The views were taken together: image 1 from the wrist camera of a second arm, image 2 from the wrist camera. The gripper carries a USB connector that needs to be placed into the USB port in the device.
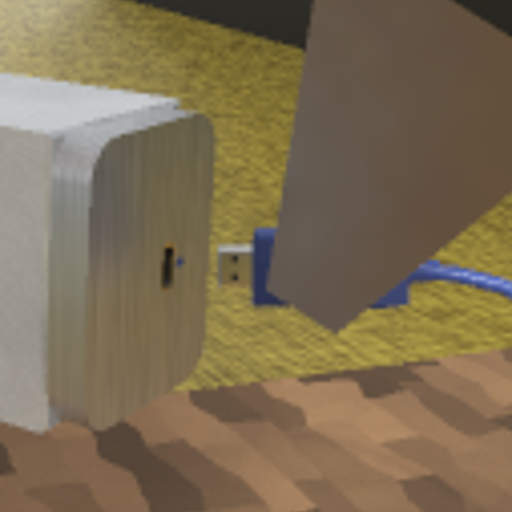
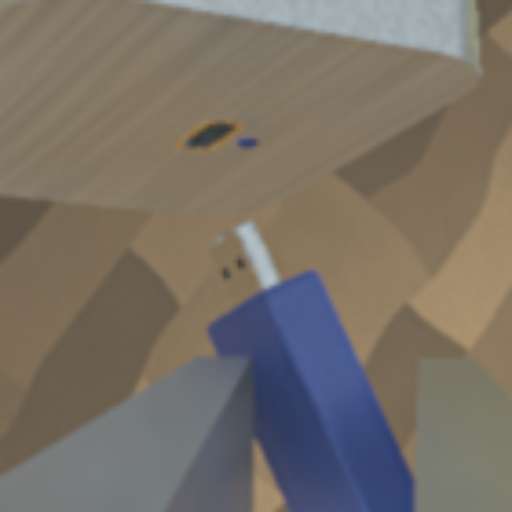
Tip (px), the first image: [218, 265]
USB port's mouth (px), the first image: [167, 267]
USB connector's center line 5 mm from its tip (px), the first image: [243, 266]
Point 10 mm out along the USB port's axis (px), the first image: [210, 276]
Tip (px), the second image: [229, 234]
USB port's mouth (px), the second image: [208, 135]
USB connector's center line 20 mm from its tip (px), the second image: [313, 416]
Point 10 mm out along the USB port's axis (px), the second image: [209, 229]
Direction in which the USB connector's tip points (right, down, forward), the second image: [-0.43, -0.90, 0.10]
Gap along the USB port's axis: 10.9 mm
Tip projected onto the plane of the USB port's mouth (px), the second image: [228, 131]
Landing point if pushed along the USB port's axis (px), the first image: [171, 255]

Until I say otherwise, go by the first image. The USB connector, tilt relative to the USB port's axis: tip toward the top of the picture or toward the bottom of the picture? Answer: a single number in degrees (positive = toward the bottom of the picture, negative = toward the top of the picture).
11

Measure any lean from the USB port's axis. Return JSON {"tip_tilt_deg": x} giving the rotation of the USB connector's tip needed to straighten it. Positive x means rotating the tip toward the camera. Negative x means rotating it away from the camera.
{"tip_tilt_deg": -22}

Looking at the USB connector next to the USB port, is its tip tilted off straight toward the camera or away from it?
Its tip is tilted off toward the camera.

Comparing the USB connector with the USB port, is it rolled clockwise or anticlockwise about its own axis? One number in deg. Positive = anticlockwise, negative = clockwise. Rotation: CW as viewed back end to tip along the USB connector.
1

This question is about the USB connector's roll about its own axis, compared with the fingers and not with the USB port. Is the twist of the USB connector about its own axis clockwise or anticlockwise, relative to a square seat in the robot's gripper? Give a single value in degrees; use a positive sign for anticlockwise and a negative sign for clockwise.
-33
